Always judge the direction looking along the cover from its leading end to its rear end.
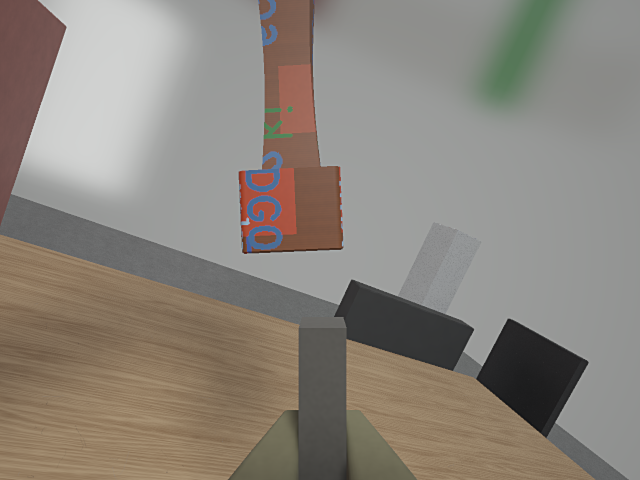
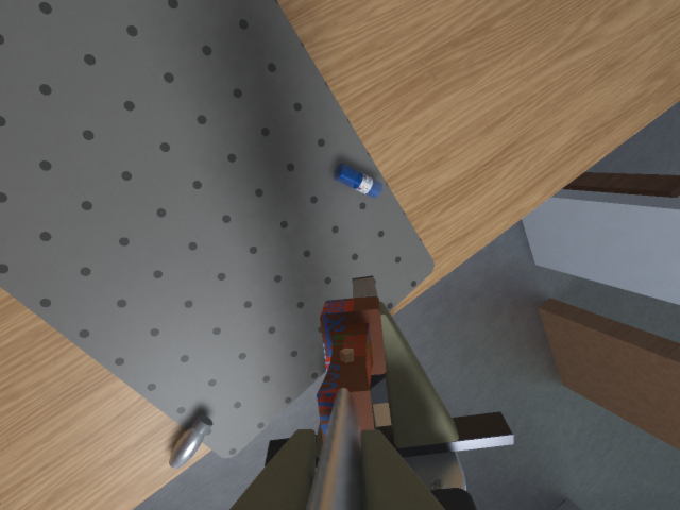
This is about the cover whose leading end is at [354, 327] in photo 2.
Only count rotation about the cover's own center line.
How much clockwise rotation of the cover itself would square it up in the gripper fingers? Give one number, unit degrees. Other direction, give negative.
-6.9
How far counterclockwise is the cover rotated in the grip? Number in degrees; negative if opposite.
-6.9
